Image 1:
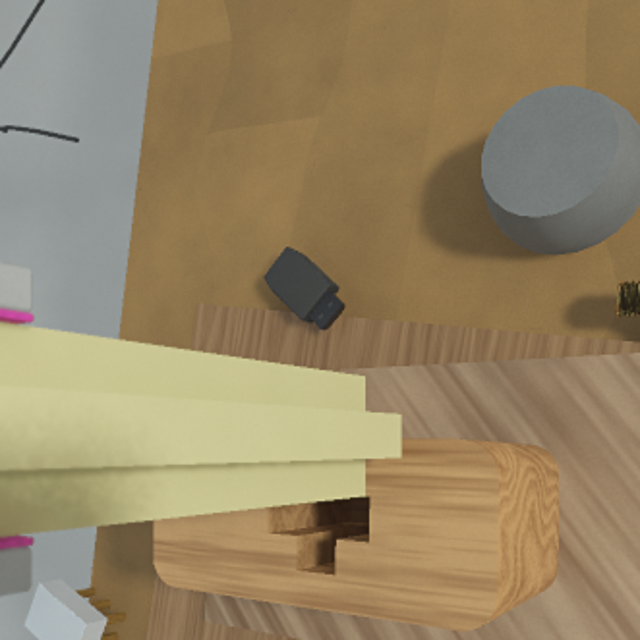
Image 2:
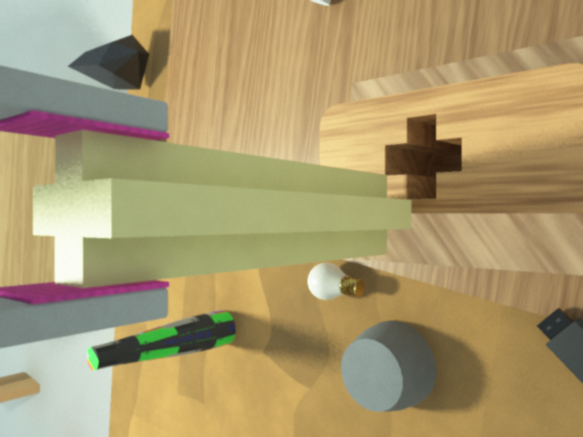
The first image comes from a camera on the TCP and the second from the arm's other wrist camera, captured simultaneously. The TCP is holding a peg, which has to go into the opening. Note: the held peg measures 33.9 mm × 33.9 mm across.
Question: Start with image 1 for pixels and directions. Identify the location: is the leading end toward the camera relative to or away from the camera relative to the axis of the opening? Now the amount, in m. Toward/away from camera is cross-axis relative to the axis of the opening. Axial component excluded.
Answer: 0.0173 m toward
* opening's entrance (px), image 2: (421, 157)
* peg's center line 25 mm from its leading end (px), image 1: (299, 435)
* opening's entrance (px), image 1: (316, 515)
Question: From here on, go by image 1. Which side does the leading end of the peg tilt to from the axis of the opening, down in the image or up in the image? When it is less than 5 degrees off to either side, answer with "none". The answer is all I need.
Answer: none
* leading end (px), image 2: (374, 214)
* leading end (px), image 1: (346, 436)
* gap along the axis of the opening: 0.0119 m
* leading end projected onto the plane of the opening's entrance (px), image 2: (389, 214)
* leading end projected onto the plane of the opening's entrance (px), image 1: (364, 437)
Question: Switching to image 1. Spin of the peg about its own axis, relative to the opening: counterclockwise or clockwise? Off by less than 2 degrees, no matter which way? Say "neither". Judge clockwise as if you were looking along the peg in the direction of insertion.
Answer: neither
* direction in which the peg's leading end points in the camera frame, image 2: [0.62, 0.00, 0.78]
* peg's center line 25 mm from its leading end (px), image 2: (343, 214)
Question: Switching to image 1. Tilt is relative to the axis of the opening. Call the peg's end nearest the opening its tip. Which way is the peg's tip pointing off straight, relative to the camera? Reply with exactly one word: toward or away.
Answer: toward
